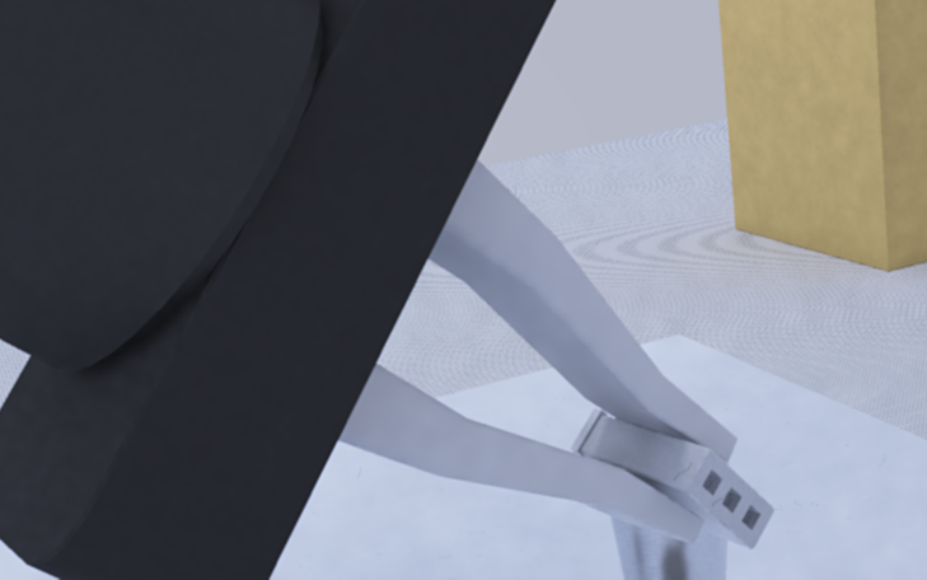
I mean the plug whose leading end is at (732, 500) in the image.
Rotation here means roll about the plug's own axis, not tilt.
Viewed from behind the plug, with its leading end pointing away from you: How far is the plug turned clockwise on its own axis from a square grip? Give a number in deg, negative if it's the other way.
-7

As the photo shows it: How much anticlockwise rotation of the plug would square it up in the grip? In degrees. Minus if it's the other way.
7

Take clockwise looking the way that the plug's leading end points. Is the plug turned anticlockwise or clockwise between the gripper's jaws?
anticlockwise

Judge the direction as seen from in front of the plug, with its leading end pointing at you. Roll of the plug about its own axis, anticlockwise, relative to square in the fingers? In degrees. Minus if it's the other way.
-7
